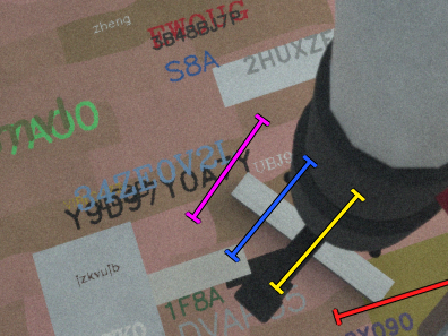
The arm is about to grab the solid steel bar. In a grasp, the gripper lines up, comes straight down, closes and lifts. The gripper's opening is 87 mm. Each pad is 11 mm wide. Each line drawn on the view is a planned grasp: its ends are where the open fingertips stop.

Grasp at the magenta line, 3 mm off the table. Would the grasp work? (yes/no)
no
